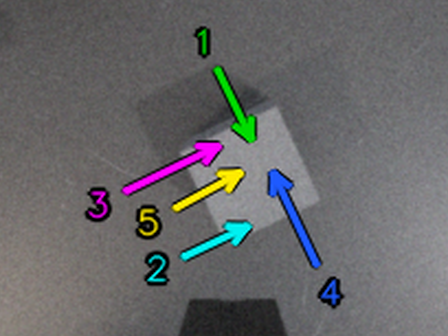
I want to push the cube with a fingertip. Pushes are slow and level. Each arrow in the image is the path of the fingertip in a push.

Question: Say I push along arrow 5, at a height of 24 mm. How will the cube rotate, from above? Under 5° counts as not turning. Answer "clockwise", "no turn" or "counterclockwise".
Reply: no turn

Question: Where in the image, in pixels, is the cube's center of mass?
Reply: [249, 167]

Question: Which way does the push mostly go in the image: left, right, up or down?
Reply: right

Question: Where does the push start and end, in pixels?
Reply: From [175, 208] to [239, 173]
